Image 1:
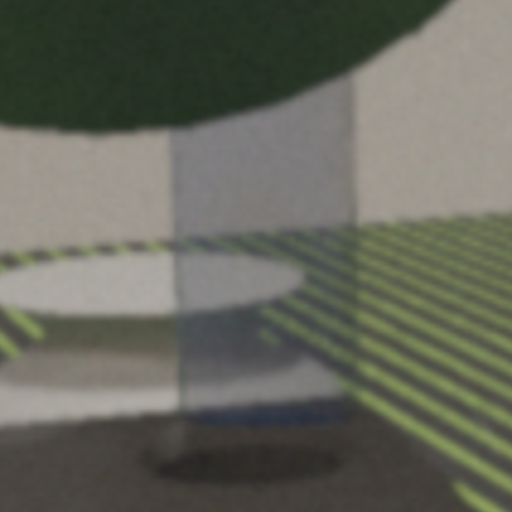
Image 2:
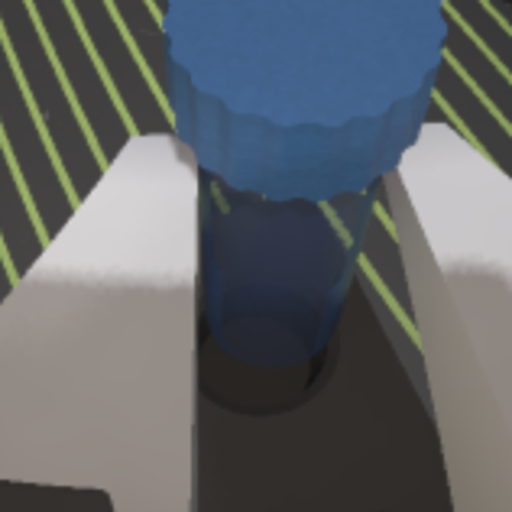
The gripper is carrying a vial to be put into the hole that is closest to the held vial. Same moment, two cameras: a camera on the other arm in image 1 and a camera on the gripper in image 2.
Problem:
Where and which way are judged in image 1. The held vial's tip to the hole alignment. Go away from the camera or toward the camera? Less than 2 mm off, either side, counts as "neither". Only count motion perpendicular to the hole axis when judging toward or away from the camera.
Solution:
toward
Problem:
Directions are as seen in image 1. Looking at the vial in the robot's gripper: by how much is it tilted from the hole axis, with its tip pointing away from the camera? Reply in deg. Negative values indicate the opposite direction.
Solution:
-10
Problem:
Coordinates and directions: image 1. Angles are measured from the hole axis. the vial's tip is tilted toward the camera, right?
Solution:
yes
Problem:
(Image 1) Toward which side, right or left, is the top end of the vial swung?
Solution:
right
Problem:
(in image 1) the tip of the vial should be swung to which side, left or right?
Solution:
right
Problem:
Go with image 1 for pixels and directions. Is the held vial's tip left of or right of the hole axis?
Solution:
right
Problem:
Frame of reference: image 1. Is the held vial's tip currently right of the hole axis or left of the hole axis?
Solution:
right
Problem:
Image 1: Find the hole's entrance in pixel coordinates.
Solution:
(248, 454)
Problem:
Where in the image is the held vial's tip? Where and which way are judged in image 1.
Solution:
(270, 419)
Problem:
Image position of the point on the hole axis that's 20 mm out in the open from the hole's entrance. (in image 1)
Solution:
(237, 266)
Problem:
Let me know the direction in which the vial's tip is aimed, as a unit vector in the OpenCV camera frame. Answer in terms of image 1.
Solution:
[0.00, 0.99, 0.17]
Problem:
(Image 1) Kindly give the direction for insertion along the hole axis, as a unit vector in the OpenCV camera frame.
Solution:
[0.00, 0.94, 0.34]
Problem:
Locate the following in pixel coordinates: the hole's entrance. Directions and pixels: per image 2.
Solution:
(260, 342)
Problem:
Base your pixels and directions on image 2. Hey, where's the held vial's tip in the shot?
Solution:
(272, 310)
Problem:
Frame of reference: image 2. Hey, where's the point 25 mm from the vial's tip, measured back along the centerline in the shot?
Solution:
(282, 234)
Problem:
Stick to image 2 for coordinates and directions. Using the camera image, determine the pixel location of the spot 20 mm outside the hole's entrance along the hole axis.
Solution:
(268, 316)
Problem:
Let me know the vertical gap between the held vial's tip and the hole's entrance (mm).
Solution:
3
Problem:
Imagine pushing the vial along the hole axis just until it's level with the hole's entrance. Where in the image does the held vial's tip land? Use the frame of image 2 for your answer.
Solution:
(271, 314)
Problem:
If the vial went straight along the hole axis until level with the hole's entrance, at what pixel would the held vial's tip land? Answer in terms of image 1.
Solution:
(271, 443)
